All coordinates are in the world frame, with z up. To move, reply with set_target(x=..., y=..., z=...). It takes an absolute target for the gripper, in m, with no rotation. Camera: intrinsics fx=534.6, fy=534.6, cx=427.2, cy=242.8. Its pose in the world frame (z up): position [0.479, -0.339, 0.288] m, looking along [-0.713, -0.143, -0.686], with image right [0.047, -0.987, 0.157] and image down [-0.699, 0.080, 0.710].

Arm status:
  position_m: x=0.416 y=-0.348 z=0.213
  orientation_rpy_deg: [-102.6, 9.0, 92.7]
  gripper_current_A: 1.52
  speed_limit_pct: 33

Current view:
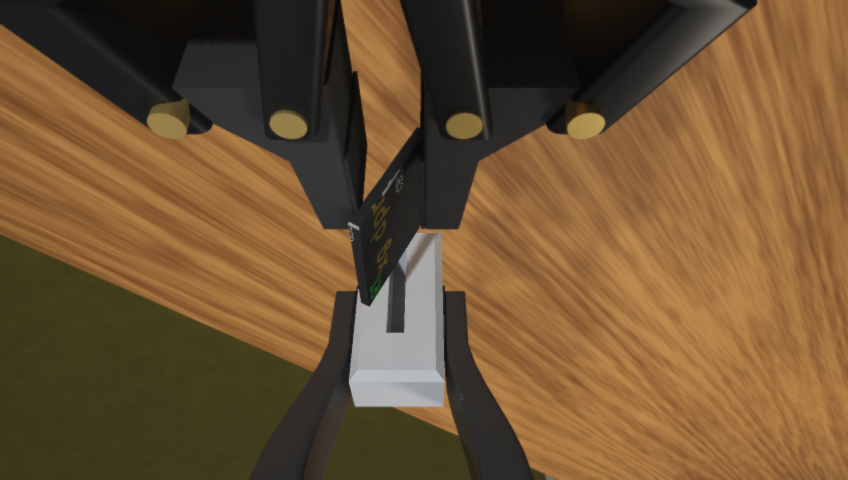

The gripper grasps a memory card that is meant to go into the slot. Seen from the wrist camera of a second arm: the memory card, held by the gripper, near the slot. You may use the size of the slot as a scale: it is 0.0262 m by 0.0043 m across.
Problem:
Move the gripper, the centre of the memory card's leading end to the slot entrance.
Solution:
set_target(x=0.398, y=-0.350, z=0.206)
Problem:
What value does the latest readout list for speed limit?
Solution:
33%
